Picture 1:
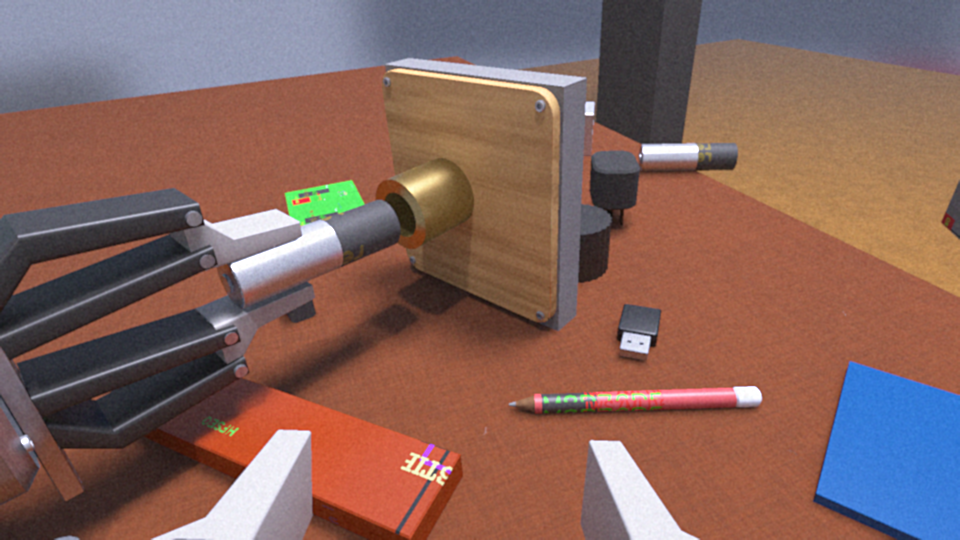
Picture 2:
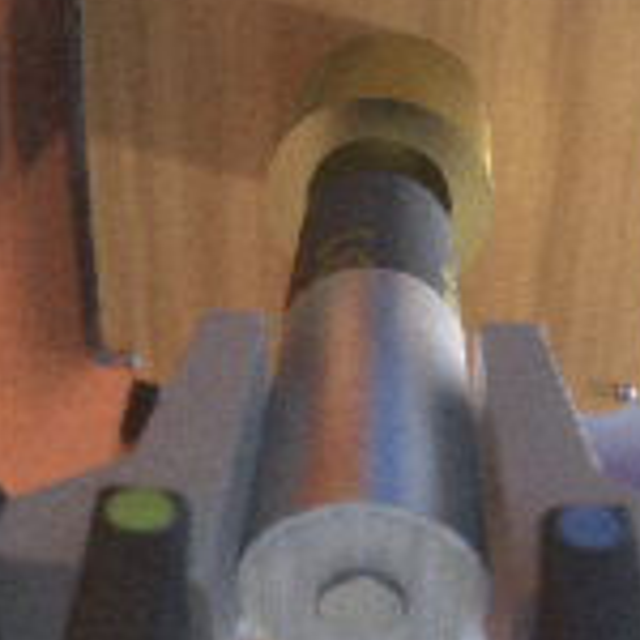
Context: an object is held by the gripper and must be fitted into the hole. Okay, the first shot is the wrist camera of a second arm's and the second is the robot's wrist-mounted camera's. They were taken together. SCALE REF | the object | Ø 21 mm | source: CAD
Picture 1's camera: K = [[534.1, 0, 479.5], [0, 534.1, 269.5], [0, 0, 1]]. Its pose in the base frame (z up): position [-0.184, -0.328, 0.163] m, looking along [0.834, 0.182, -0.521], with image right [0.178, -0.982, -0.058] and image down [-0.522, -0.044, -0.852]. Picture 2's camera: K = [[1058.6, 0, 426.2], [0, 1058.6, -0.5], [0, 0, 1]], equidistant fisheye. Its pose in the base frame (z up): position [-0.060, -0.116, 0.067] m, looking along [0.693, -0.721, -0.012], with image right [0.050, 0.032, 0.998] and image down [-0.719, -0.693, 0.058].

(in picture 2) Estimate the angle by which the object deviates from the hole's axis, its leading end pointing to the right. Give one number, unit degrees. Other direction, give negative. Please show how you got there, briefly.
Leading end at [374, 239]
50 mm back along its center line: [366, 456]
If it were straight, that would be at [339, 474]
The difference has a component of 24.2 px to the right
At about 10.31 px/mm, that's 24.2 / 10.31 = 2.3 mm
Its rear end leans asin(2.3 / 50) = 3° that way, so its leading end points to the left
=> -3
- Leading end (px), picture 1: [386, 222]
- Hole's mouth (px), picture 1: [399, 215]
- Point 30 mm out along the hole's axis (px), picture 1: [345, 241]
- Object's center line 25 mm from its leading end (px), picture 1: [337, 241]
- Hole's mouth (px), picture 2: [377, 204]
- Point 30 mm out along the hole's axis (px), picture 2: [360, 313]
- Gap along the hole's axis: 8.9 mm
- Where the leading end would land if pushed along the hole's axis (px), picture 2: [379, 211]
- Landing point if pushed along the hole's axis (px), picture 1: [401, 215]
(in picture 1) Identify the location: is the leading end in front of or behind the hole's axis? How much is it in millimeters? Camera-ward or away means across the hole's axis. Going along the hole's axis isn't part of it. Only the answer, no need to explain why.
1.0 mm in front
